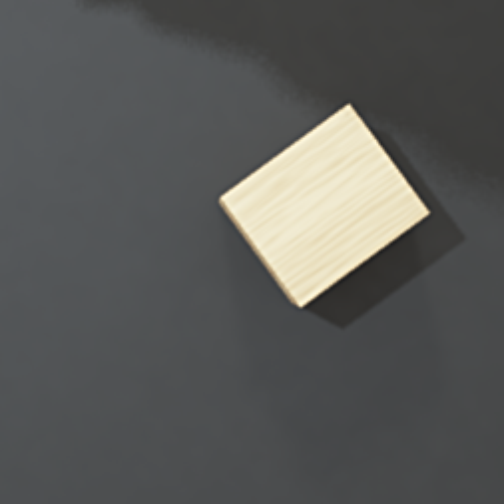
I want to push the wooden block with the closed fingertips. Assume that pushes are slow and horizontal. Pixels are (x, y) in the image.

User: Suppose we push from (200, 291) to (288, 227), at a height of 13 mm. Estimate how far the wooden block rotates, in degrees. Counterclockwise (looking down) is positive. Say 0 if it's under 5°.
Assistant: 0
